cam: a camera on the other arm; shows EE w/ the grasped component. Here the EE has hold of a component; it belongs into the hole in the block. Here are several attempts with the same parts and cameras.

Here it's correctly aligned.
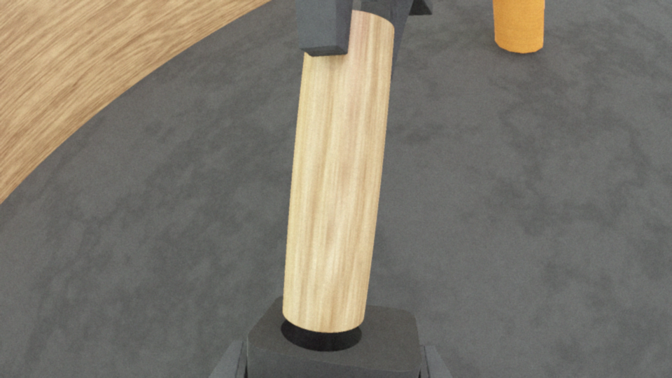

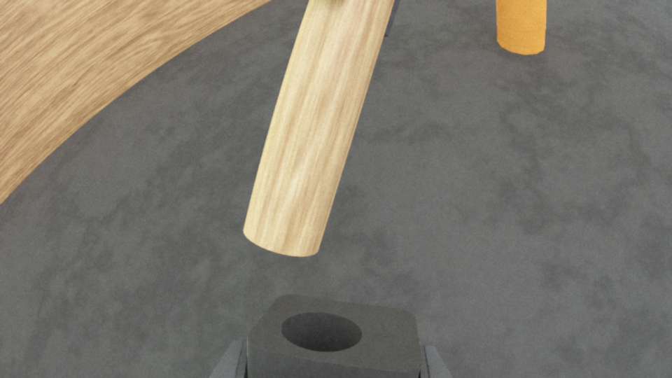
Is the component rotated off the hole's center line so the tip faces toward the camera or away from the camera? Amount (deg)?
5° away

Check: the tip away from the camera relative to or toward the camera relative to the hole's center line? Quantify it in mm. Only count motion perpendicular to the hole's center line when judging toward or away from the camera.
10.7 mm away

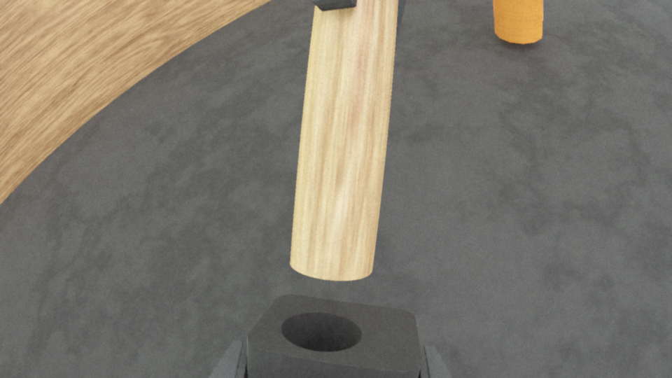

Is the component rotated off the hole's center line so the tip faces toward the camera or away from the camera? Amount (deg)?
0°

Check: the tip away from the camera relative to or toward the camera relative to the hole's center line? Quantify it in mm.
3.2 mm away

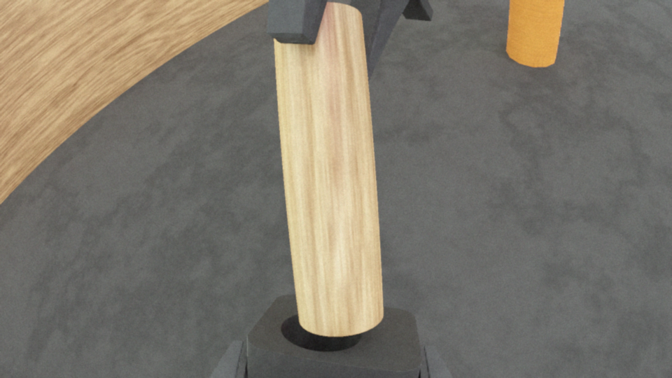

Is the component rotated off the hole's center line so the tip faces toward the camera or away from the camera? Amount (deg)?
0°

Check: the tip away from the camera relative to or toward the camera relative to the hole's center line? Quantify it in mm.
3.5 mm toward

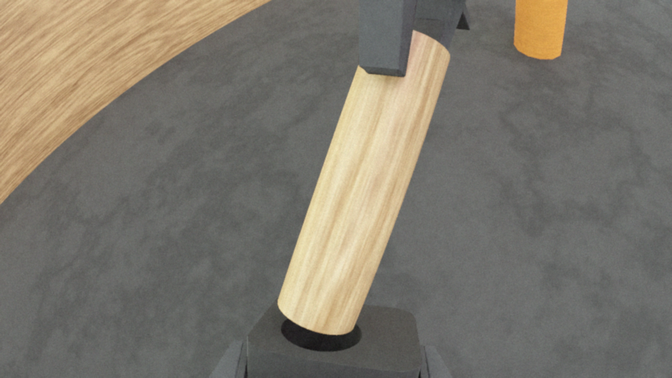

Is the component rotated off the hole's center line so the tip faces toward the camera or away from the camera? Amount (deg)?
1° toward

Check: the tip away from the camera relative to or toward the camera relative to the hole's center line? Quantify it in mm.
1.1 mm away

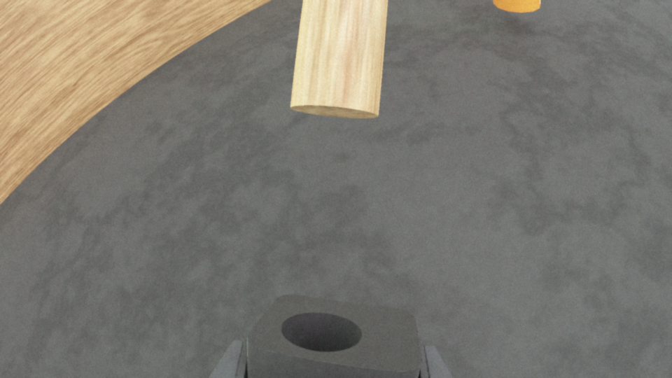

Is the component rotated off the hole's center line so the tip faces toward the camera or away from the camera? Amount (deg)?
0°

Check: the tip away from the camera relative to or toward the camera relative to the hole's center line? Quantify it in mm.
0.7 mm away
